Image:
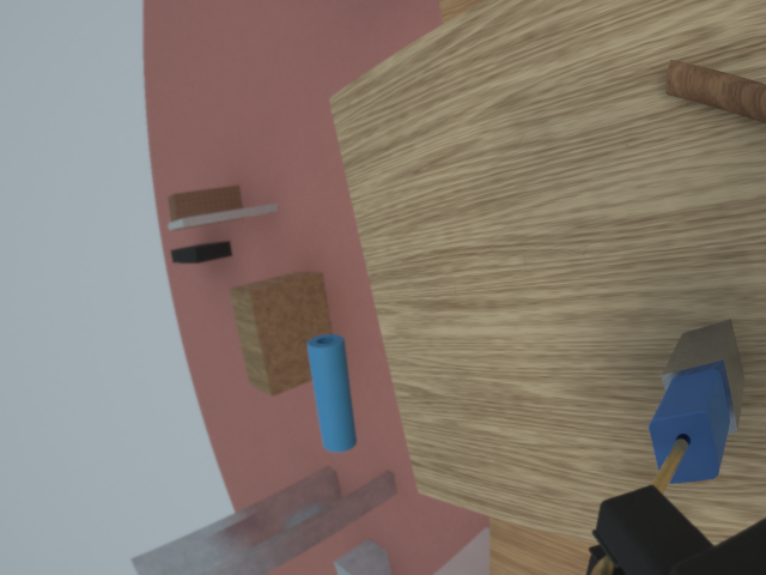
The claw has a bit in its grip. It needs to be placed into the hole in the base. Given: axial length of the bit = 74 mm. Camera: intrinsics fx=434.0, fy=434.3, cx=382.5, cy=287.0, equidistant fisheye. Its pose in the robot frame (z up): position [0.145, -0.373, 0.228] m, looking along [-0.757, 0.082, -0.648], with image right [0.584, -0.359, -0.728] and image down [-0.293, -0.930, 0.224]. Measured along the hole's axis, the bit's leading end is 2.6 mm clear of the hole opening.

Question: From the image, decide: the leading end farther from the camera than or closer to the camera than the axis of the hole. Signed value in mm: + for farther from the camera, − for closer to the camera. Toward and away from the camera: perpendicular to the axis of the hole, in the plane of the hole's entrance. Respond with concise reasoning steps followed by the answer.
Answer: Leading end at (681, 444), hole at (683, 440)
Gap along the axis ≈ 2.6 mm
Pushed straight in, it lands at (683, 440)
Its miss has a component of 0.1 px closer to the camera
Scale that way ≈ 2.51 px/mm
Offset = 0.1 / 2.51 = 0.0 mm
So: 0.0
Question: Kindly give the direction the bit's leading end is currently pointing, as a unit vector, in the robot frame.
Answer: [0.09, 0.02, -1.00]
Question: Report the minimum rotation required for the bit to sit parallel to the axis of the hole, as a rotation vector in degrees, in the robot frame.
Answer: [-1, 5, 0]
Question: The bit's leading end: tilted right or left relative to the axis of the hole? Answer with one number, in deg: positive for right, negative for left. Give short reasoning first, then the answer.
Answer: Leading end at (681, 444)
50 mm back along its center line: (621, 545)
If it were straight, that would be at (636, 543)
The difference has a component of 13.0 px left
At about 3.62 px/mm, that's 13.0 / 3.62 = 3.6 mm
Its back end leans asin(3.6 / 50) = 4° that way, so its leading end points right
So: 4
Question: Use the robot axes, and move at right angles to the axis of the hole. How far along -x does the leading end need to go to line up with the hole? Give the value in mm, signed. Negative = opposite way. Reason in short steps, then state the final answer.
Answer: Move right ≈ 0.0 mm, along [0.86, -0.50, 0.00]
Move farther from the camera ≈ 0.1 mm, along [-0.50, -0.86, 0.00]
x: 0.0 × 0.86 + 0.1 × -0.5 = 0.0 mm
So: 0.0
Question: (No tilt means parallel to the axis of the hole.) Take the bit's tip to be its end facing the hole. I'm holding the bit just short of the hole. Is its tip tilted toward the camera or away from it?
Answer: Toward the camera.
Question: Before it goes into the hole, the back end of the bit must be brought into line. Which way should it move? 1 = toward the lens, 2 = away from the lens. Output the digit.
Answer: 1
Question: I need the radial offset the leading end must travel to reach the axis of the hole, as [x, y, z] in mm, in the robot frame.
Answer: [0.0, -0.1, 0.0]
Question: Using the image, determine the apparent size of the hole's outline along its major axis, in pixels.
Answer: 15 px
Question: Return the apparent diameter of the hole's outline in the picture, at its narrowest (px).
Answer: 14 px
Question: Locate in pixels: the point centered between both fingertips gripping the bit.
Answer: (616, 531)
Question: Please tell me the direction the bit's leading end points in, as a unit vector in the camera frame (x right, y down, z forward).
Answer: [0.77, -0.27, 0.58]
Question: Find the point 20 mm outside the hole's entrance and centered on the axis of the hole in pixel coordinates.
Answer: (670, 473)
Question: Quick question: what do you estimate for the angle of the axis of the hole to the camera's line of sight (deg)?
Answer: 32°
